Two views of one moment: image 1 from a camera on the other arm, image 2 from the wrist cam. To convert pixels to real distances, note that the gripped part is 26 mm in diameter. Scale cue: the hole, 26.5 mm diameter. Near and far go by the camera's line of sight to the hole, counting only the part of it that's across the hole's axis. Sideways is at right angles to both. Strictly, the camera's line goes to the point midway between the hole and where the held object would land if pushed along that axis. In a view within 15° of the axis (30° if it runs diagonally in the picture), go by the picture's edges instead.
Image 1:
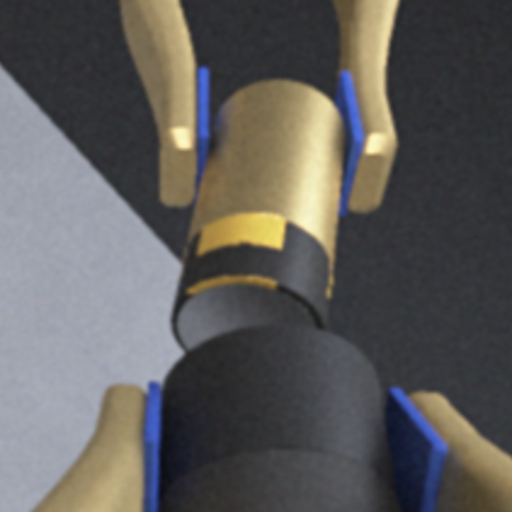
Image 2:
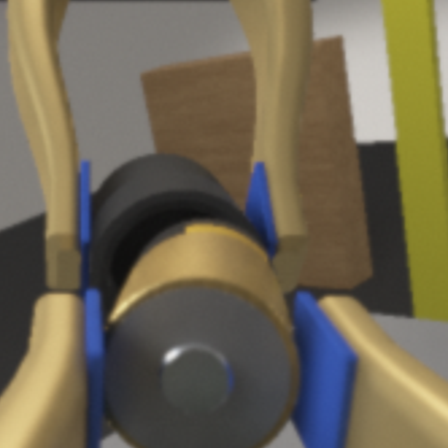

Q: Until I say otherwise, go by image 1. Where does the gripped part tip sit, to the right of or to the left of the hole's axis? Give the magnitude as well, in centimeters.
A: 0.3 cm left
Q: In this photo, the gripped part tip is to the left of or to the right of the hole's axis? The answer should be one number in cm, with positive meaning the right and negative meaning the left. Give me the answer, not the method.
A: -0.3
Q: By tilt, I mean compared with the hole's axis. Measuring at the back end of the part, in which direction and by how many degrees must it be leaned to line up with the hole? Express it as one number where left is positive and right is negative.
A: +9°
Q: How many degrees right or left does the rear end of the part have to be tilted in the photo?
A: 9° left.
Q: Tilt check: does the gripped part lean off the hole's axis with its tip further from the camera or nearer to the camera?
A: further
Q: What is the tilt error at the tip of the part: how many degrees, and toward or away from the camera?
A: 3° away from the camera
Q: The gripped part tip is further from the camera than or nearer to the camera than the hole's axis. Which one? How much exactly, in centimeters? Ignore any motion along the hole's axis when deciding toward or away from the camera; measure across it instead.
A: 0.2 cm nearer
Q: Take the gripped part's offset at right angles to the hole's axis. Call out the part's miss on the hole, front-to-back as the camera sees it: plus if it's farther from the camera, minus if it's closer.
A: -2 mm
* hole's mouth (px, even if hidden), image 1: (267, 400)
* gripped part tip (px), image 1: (246, 333)
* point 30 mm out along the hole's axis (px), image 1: (258, 271)
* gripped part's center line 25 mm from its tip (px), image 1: (263, 228)
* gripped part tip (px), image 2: (203, 291)
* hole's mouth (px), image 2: (178, 278)
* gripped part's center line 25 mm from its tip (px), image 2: (200, 327)
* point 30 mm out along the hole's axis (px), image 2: (197, 331)
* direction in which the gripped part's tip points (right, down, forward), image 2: [0.19, -0.29, 0.94]
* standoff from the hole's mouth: 1.3 cm
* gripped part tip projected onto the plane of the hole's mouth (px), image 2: (194, 271)
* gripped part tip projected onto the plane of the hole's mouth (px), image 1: (249, 394)
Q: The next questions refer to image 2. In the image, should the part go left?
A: Yes
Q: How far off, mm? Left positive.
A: -3 mm
